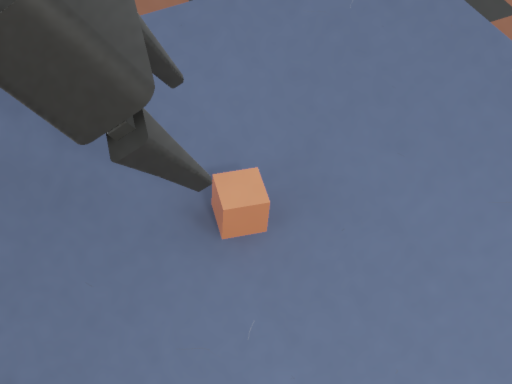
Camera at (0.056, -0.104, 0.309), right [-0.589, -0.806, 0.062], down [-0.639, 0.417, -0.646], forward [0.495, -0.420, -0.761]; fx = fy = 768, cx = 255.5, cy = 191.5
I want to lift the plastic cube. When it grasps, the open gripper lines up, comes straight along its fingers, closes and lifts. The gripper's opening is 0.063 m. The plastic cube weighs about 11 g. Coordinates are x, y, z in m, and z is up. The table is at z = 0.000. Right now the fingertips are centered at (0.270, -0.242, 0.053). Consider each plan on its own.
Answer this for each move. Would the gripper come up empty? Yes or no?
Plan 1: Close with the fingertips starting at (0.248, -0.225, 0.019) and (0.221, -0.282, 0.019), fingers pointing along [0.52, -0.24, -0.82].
Yes
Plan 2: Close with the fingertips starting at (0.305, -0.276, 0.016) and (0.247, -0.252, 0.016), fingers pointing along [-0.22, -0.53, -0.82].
Yes
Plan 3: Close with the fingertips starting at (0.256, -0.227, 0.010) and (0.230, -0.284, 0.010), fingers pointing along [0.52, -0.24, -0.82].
No
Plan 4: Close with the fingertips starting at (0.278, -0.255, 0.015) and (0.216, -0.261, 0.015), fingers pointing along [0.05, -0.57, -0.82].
No
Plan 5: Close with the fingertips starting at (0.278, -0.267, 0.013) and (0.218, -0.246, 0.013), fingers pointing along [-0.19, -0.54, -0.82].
No
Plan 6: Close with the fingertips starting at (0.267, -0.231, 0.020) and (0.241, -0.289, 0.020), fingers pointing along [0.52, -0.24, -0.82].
No
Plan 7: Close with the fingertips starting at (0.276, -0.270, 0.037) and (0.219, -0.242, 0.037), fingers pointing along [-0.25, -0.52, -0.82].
Yes
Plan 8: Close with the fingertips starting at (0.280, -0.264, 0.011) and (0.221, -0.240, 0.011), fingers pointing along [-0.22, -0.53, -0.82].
No
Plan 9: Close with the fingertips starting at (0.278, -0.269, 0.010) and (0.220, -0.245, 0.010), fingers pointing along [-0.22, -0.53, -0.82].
No
